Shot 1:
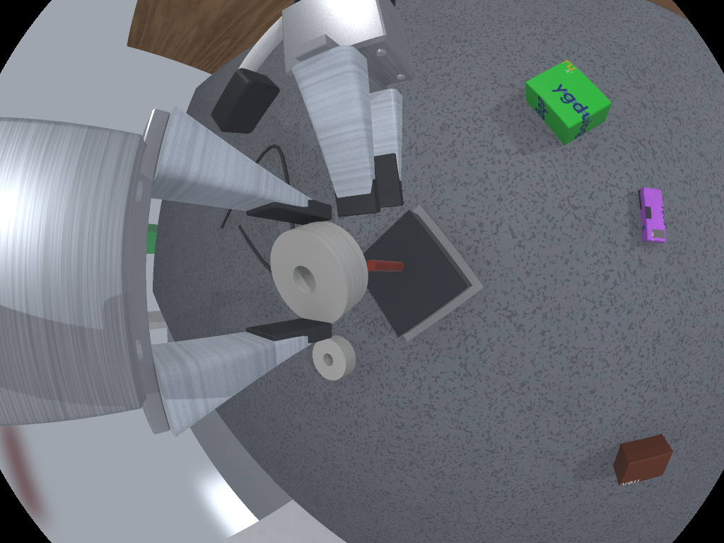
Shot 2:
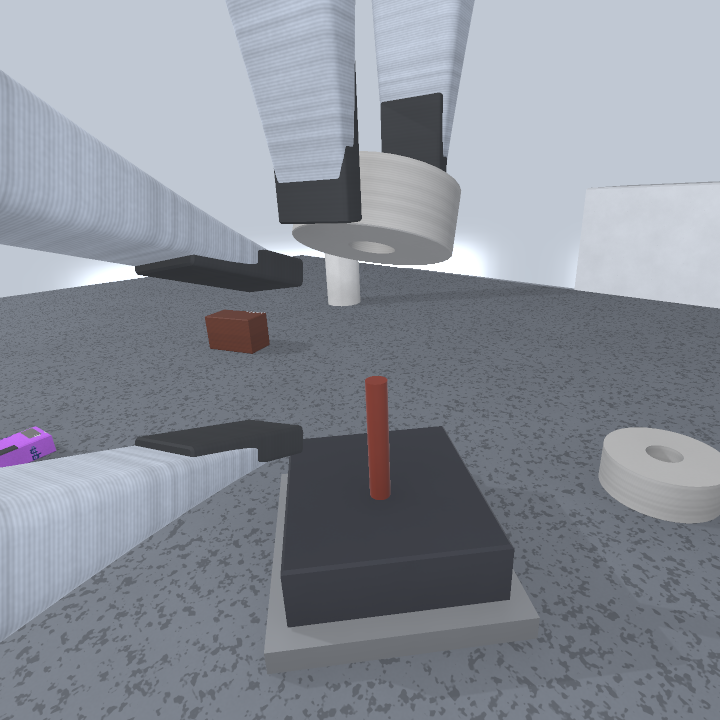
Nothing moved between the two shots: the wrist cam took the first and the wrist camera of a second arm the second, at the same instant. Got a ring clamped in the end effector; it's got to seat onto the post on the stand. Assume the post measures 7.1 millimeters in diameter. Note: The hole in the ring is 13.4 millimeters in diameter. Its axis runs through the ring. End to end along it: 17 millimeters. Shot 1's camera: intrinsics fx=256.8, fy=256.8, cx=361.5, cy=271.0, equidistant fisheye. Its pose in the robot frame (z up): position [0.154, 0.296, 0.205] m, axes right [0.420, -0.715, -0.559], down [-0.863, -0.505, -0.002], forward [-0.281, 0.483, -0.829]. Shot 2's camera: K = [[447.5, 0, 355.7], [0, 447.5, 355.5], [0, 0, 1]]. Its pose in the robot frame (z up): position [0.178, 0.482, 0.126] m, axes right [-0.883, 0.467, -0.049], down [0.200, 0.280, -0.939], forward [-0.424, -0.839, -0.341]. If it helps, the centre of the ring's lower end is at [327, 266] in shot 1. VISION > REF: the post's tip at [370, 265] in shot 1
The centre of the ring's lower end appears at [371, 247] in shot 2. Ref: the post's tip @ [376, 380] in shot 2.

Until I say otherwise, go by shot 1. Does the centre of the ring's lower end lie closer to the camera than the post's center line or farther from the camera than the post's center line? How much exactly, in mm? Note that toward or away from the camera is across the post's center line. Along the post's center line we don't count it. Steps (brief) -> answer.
Shot 1: leading end at [327, 266], post at [370, 265]
Shot 2: leading end at [371, 247], post at [376, 380]
Let g be the gap along the axis, d the offset away from shot 1's camera, and s the offset downward in shot 1
s ≈ 1.3 mm
In shot 1 it looks 20.6 mm out along the axis: 0.53 g + 0.85 d - 0.01 s = 20.6
In shot 2 it looks 37.4 mm out along the axis: 0.92 g - 0.21 d + 0.33 s = 37.4
Solving: g = 40.0 mm, d = -0.7 mm
Answer: Closer, 0.7 mm
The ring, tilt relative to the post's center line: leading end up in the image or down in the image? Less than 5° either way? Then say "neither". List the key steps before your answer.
Leading end at [327, 266]
10 mm back along its center line: [314, 274]
If it were straight, that would be at [313, 266]
The difference has a component of 8.0 px down in the image
At about 2.2 px/mm, that's 8.0 / 2.2 = 3.6 mm
Its rear end leans asin(3.6 / 10) = 21° that way, so its leading end points up in the image
Answer: Up
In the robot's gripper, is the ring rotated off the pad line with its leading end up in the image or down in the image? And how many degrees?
Up, 21°
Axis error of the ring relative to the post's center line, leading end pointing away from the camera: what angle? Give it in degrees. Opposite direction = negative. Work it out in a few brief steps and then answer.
Leading end at [327, 266]
10 mm back along its center line: [314, 274]
If it were straight, that would be at [313, 266]
The difference has a component of 0.4 px closer to the camera
At about 1.55 px/mm, that's 0.4 / 1.55 = 0.3 mm
Its rear end leans asin(0.3 / 10) = 2° that way, so its leading end points farther from the camera
Answer: 2
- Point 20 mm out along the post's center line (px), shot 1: [351, 264]
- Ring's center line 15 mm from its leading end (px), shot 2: [378, 194]
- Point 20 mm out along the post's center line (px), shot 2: [373, 317]
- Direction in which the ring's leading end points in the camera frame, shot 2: [-0.14, 0.99, 0.02]
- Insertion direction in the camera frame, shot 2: [0.05, 0.94, 0.34]
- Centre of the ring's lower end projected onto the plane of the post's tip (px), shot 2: [376, 378]
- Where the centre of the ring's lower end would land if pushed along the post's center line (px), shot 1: [371, 267]
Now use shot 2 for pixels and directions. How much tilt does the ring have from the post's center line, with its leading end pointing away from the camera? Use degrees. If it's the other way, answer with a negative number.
-19
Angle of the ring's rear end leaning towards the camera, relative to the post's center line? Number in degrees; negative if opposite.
-19
